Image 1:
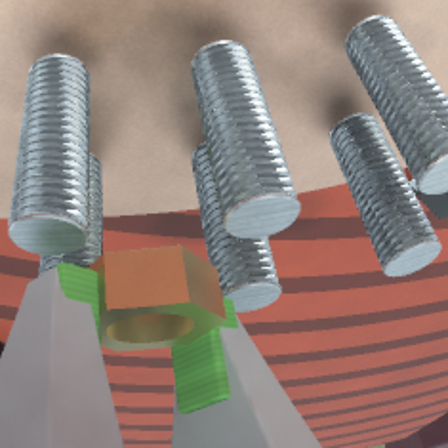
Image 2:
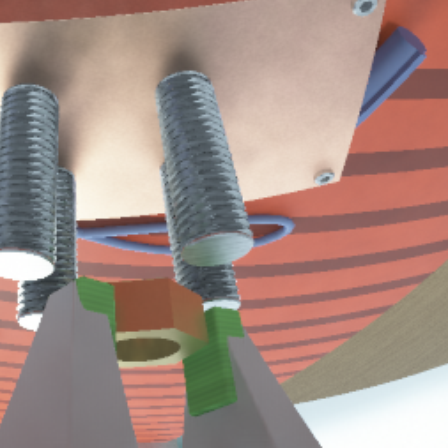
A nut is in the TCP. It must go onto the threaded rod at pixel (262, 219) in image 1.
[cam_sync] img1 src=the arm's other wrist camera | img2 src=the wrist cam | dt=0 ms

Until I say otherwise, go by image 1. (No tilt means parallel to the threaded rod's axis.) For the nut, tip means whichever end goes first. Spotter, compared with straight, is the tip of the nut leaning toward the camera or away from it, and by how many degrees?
Toward the camera, 3°
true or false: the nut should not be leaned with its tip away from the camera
false
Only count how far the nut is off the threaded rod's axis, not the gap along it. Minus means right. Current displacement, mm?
18.6 mm
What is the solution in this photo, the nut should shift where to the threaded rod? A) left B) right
B
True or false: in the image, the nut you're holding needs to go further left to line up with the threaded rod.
False
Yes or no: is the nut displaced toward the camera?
No
